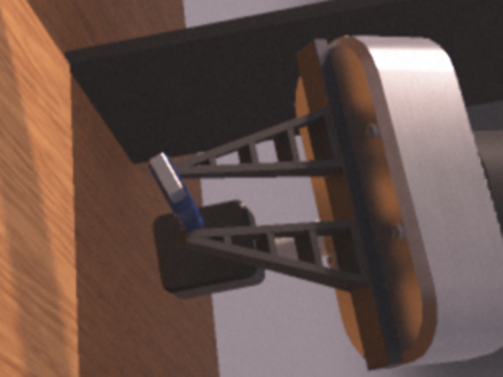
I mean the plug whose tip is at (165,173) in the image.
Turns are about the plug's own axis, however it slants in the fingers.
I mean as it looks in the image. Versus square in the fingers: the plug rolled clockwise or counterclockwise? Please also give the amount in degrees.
counterclockwise, 20 degrees
